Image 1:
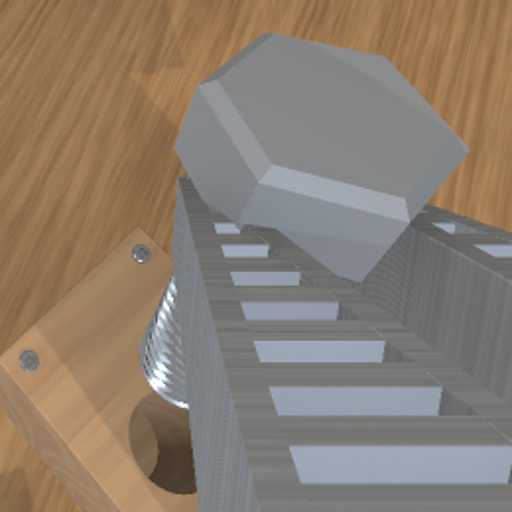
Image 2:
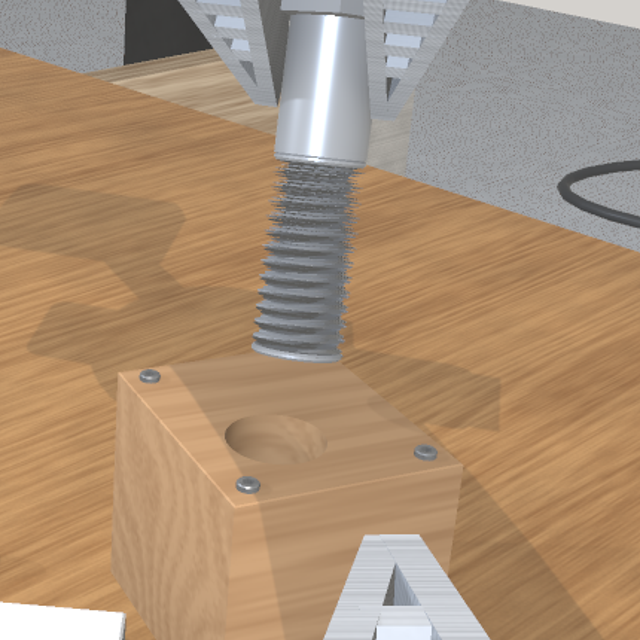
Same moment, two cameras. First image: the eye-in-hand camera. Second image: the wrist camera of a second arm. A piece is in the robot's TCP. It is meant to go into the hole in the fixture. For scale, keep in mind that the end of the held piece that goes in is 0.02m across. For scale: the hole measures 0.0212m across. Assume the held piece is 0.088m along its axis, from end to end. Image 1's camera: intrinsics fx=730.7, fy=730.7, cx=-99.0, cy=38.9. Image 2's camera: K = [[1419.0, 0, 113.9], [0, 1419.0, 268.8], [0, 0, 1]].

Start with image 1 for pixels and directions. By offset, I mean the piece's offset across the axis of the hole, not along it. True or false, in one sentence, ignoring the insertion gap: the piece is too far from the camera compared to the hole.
True, it is too far from the camera.

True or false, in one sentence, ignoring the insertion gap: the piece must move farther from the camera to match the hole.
False, it must not move farther from the camera.

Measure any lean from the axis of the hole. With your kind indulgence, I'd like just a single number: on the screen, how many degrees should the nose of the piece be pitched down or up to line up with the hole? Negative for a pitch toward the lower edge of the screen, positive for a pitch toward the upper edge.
+17°

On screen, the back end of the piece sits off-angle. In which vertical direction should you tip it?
Down

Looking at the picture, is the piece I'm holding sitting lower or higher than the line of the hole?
higher

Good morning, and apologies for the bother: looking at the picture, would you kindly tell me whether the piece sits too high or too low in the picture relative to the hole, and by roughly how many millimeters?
Too high, by 14 mm

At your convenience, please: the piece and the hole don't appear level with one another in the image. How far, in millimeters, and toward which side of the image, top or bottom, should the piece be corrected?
Toward the bottom, 14 mm
